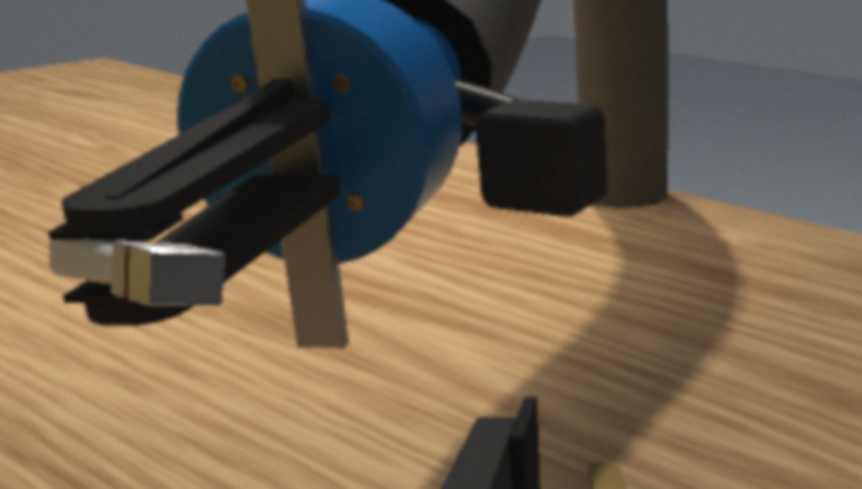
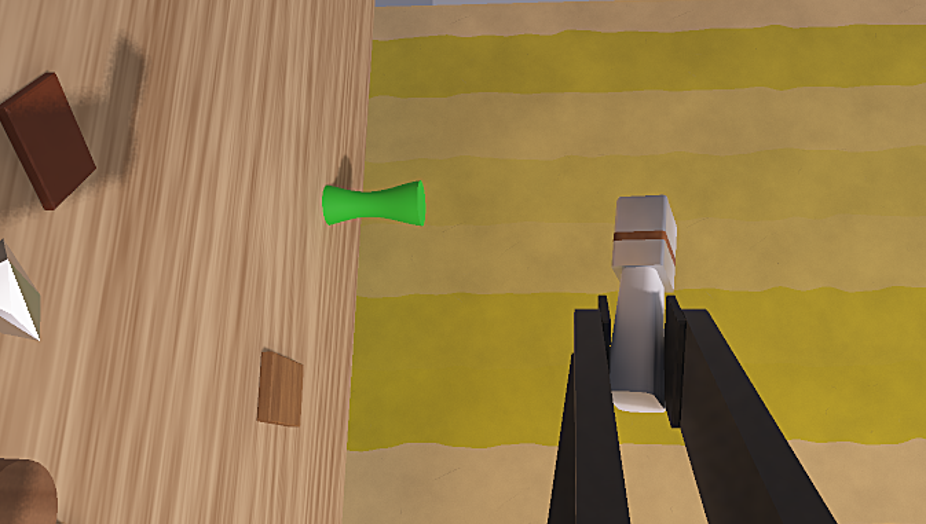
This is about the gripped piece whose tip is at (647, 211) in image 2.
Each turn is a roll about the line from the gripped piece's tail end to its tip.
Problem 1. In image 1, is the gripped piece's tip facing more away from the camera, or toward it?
toward
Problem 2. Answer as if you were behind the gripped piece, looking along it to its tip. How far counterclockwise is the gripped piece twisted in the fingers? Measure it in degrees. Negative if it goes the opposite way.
16
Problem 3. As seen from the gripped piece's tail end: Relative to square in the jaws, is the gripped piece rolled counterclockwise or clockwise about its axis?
counterclockwise
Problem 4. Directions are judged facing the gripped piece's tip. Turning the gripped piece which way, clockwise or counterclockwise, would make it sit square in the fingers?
counterclockwise
